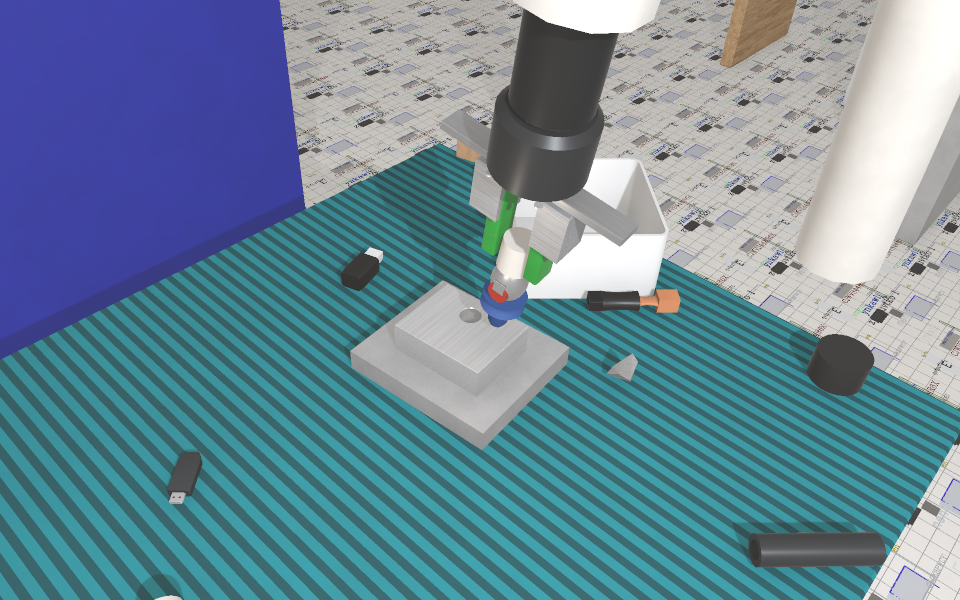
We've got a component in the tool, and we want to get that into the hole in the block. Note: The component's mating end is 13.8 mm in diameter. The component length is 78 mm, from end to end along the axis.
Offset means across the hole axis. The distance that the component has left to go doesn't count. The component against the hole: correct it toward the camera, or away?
away
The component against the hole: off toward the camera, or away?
toward the camera
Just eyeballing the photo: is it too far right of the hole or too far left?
It's too far right.
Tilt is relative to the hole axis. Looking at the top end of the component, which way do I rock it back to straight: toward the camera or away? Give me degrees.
Away from the camera, 6°
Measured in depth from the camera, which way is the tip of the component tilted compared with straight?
Away from the camera
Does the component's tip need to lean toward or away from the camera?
It needs to lean toward the camera.
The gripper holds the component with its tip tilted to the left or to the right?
The tip is tilted to the left.
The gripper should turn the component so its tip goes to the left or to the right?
So the tip goes to the right.
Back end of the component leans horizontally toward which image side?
Right
